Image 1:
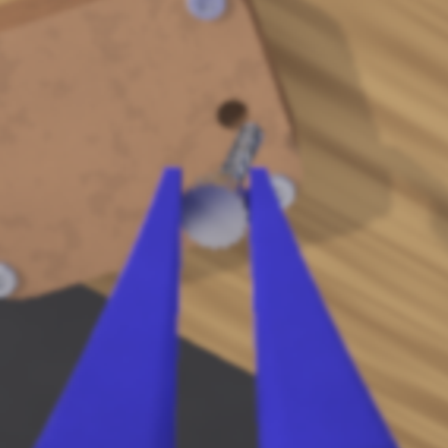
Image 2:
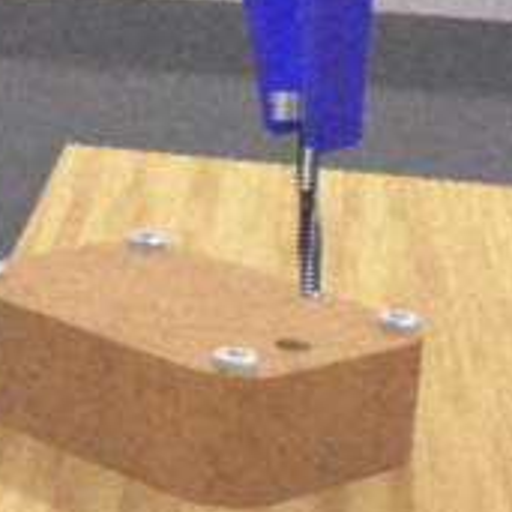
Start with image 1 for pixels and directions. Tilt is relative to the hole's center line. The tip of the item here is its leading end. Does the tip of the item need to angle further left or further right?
Further left
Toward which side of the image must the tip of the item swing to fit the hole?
Left
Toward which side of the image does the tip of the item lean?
Right
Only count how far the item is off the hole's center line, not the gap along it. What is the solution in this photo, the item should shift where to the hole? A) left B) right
A
